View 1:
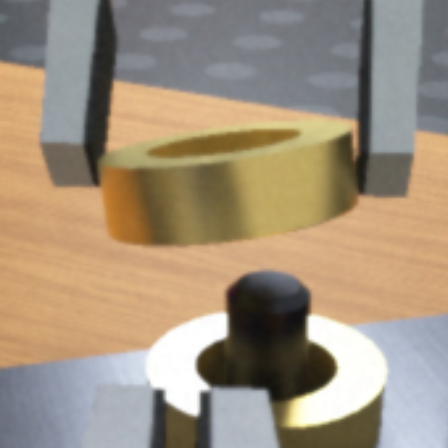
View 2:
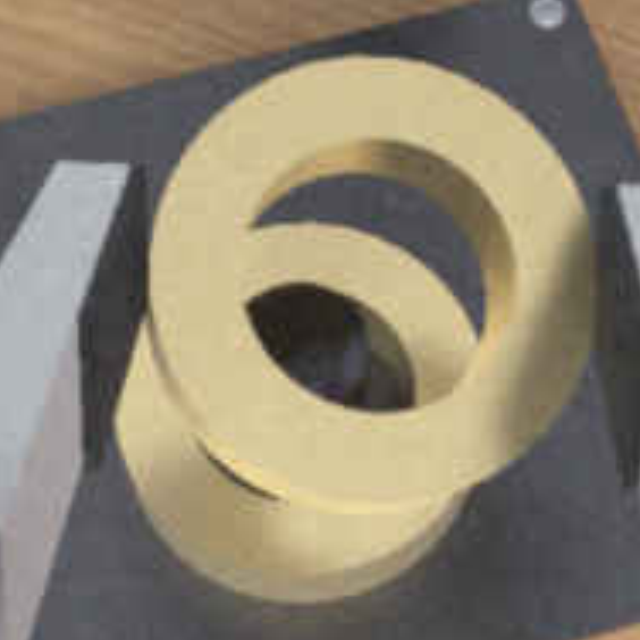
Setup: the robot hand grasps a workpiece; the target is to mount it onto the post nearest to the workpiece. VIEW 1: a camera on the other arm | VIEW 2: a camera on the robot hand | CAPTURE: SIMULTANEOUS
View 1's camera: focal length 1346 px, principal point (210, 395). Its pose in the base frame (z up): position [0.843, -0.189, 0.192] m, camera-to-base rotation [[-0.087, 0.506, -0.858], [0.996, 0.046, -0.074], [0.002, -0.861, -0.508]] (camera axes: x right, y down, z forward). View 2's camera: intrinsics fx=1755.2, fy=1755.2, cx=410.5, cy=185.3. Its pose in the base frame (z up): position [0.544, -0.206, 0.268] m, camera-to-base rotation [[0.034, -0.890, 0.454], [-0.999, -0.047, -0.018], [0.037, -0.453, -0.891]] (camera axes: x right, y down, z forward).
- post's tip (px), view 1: (268, 284)
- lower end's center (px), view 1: (232, 216)
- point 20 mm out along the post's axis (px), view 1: (271, 181)
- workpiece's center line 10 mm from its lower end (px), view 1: (225, 161)
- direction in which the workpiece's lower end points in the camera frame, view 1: [0.13, 0.94, 0.31]
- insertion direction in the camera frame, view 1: [0.00, 0.86, 0.51]
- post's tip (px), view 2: (299, 338)
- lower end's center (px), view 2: (359, 298)
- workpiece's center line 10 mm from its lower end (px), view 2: (374, 279)
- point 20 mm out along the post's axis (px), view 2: (295, 265)
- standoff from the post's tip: 13.0 mm
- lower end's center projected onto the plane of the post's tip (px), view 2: (358, 344)
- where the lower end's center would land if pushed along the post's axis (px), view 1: (232, 281)

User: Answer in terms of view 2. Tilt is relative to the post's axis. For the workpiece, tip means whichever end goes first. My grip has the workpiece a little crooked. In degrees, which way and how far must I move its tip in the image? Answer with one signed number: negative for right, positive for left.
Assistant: -8°

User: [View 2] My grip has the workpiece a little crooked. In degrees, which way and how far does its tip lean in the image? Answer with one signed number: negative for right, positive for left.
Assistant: 8°

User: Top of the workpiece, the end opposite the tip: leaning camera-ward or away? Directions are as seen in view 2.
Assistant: Camera-ward

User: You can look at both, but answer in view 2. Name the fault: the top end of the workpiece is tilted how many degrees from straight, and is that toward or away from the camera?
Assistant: 12 degrees toward the camera

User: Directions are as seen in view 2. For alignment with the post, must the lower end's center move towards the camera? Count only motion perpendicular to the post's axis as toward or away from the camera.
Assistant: no

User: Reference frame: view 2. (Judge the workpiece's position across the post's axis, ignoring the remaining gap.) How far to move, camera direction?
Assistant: 0.8 mm away from the camera.
